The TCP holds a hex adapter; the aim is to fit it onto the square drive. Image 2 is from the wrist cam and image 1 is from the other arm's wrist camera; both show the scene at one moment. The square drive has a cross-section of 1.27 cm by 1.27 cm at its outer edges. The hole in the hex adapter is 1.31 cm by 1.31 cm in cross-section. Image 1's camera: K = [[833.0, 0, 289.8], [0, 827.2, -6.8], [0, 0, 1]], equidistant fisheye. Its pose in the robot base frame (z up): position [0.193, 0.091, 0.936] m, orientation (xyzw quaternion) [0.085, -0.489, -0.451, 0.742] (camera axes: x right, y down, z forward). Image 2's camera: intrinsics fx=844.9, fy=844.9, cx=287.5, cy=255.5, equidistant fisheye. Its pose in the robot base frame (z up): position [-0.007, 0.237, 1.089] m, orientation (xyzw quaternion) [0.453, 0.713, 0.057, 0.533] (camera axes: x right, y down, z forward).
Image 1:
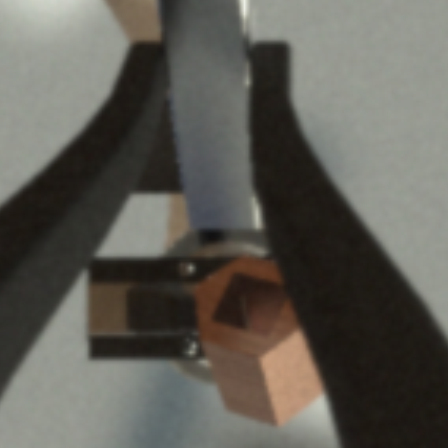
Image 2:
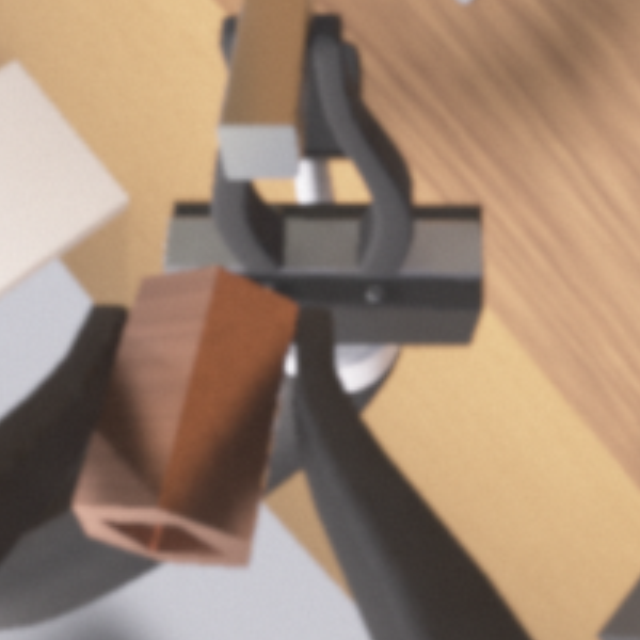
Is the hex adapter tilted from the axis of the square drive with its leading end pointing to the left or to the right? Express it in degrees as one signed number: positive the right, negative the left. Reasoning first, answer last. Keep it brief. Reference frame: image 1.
Leading end at (251, 303)
30 mm back along its center line: (267, 369)
If it were straight, that would be at (257, 370)
The difference has a component of 10.7 px to the right
At about 4.33 px/mm, that's 10.7 / 4.33 = 2.5 mm
Its tail end leans asin(2.5 / 30) = 5° that way, so its leading end points to the left
Answer: -5

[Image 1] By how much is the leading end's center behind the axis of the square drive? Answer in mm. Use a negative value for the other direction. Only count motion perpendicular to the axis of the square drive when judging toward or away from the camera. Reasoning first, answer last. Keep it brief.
Leading end at (251, 303), square drive at (225, 201)
Gap along the axis ≈ 28.5 mm
Pushed straight on, it lands at (244, 219)
Its miss has a component of 18.8 px toward the viewer
Scale that way ≈ 4.26 px/mm
Offset = 18.8 / 4.26 = 4.4 mm
Answer: -4.4

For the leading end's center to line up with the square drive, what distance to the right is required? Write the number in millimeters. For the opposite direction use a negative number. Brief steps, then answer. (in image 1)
Leading end at (251, 303), square drive at (225, 201)
Gap along the axis ≈ 28.5 mm
Pushed straight on, it lands at (244, 219)
Its miss has a component of 16.4 px to the right
Scale that way ≈ 5.56 px/mm
Offset = 16.4 / 5.56 = 2.9 mm
Answer: -2.9

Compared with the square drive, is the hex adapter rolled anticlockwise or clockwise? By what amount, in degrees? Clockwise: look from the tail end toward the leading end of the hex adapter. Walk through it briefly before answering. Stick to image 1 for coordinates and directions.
Across its leading end, its midline runs from (196, 287) to (307, 318)
Matched to the square drive, that would run from (191, 305) to (311, 300)
So it's rolled about 21° anticlockwise
Answer: Anticlockwise, 21°

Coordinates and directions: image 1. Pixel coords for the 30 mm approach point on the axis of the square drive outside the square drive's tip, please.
(235, 291)

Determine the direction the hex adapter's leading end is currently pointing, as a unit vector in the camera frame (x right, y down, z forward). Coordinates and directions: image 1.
[-0.09, -0.80, -0.59]

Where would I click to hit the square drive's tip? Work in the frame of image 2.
(259, 153)

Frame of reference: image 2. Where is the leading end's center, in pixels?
(219, 313)

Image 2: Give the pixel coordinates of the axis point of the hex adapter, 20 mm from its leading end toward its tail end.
(189, 435)

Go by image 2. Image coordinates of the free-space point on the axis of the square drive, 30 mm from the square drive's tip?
(237, 307)

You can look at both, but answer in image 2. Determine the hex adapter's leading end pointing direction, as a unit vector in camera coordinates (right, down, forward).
[0.17, -0.80, 0.57]

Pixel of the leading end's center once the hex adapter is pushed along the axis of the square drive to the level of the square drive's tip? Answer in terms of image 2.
(241, 170)

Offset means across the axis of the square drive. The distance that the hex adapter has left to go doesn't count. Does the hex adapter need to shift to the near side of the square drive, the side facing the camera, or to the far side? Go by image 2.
near

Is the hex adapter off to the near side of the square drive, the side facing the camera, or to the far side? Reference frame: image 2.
far
